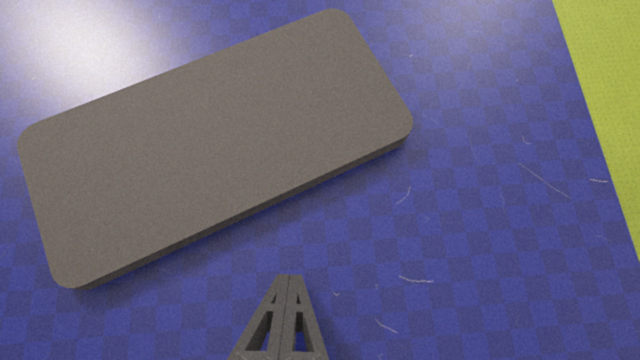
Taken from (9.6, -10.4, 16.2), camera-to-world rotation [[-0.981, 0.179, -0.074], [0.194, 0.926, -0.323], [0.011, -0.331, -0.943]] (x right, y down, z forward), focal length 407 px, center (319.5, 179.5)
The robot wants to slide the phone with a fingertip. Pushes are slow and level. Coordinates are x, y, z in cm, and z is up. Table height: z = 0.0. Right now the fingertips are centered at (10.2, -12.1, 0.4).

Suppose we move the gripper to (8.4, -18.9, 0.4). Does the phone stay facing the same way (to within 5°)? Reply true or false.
false

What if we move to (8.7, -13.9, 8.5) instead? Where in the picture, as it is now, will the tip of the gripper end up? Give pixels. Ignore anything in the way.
(323, 138)

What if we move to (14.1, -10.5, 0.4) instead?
(190, 345)
